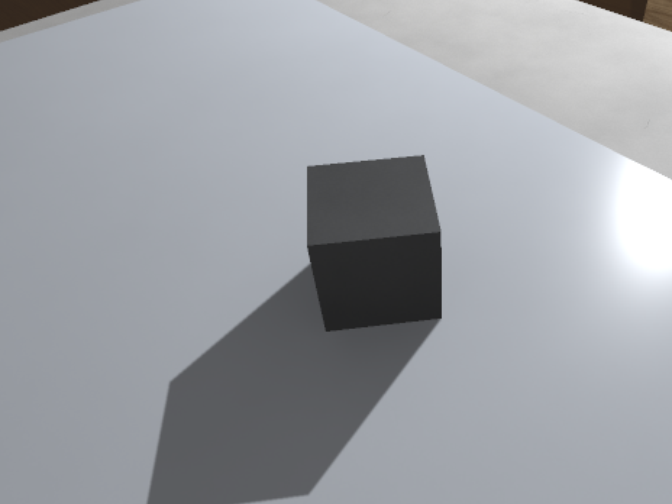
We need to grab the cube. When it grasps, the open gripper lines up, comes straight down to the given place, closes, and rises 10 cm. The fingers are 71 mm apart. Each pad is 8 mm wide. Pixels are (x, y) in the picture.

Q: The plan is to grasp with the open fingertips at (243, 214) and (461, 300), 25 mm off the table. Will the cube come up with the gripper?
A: No.
